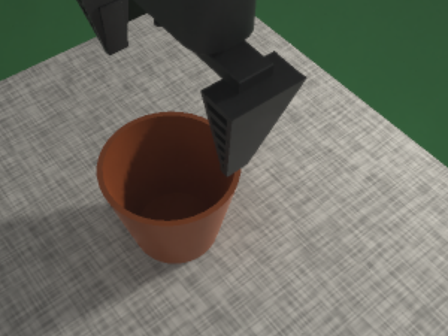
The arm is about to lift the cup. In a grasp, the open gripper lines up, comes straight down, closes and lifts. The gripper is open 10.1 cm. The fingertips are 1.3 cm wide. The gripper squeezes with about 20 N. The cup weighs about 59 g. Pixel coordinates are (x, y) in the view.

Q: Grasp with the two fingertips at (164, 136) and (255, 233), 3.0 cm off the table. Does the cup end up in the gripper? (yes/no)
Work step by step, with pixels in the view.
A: Way in: clear.
The fingers overlap it by 4.0 cm from their tips.
Width at the pads: 7.5 cm
Once gripped, the pads press on it about 20° from head-on.
Weight: about 59 g
Center of mass: (173, 201), 2.9 cm horizontally from the middle of where it's gripped
The pads can hold that.
Answer: yes
